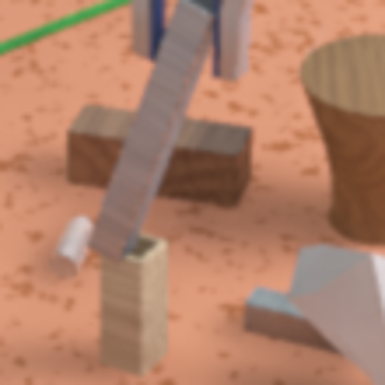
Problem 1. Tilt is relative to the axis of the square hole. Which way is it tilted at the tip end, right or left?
left
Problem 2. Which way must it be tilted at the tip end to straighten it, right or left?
right
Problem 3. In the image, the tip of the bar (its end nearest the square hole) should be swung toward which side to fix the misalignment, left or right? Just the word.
right
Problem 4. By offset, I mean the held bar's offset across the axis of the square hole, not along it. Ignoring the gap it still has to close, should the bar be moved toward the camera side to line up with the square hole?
No
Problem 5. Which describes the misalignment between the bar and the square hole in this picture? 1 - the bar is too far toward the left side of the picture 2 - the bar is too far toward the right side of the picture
1
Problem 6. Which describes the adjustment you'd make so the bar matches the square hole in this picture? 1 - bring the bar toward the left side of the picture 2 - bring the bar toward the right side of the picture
2
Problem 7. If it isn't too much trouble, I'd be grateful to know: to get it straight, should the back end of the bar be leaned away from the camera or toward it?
Away
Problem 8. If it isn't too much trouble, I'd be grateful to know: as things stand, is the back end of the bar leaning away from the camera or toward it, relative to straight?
Toward
